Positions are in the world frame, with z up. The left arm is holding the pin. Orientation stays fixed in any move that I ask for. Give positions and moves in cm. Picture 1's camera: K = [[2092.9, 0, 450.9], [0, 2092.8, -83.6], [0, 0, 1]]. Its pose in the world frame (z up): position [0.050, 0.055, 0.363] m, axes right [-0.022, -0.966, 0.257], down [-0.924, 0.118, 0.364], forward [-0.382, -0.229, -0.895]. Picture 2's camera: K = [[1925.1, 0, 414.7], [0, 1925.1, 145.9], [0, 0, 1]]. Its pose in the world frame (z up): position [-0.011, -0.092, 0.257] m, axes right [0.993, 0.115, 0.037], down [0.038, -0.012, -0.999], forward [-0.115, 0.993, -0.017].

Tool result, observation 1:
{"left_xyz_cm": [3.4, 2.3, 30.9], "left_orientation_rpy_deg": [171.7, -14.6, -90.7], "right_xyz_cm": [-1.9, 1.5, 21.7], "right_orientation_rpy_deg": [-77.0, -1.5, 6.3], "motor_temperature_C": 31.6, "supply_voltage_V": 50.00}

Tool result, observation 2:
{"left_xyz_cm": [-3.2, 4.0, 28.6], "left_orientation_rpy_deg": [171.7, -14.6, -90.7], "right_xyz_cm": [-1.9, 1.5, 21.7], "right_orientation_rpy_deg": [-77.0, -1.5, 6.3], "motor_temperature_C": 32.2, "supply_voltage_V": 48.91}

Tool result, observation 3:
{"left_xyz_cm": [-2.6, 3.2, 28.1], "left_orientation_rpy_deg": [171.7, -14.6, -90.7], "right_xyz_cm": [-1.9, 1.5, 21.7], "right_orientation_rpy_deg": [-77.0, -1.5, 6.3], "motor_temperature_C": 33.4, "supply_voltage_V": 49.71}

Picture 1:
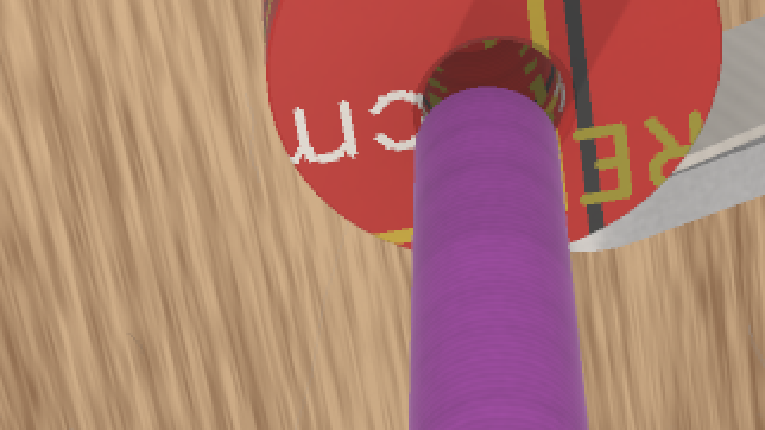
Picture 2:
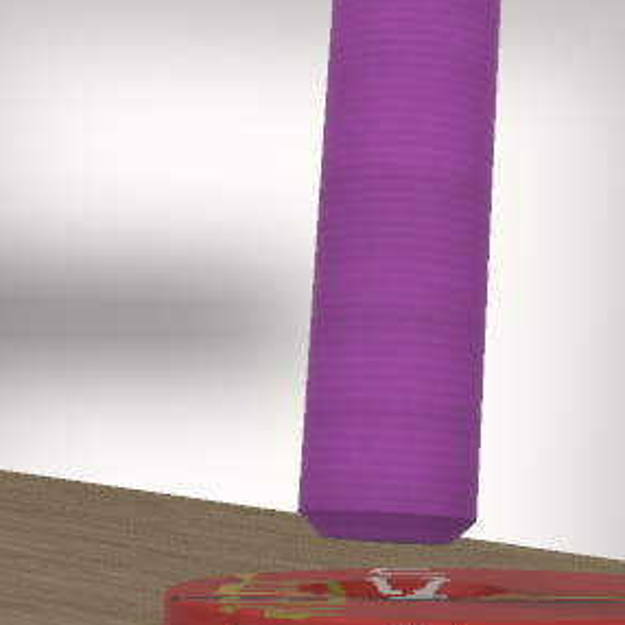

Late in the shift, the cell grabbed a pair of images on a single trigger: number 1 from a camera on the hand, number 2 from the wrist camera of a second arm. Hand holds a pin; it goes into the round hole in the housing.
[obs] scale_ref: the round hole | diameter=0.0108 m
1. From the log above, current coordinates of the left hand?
[-2.6, 3.2, 28.1]

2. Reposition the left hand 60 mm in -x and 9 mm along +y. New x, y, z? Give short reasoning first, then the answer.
Now at [-2.6, 3.2, 28.1]
Move by [-6.0, 0.9, 0.0]
x: -2.6 - 6.0 = -8.6
y: 3.2 + 0.9 = 4.1
z: 28.1 + 0.0 = 28.1
=> [-8.6, 4.1, 28.1]

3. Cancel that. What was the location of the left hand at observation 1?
[3.4, 2.3, 30.9]
